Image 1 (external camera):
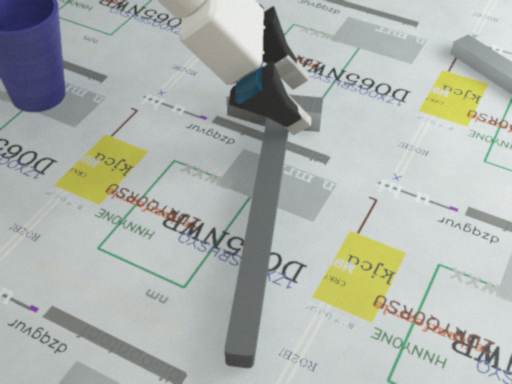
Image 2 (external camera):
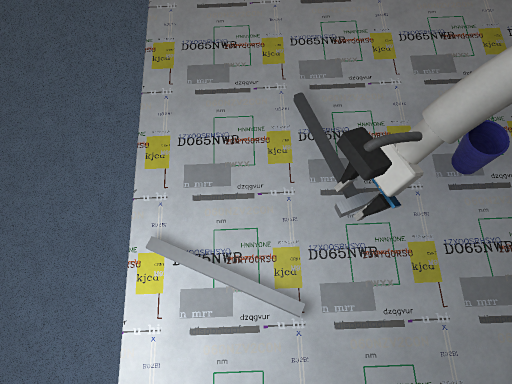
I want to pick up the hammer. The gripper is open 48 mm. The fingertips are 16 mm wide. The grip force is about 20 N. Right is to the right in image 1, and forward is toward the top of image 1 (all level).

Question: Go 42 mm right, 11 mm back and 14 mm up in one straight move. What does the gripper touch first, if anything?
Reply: Nothing
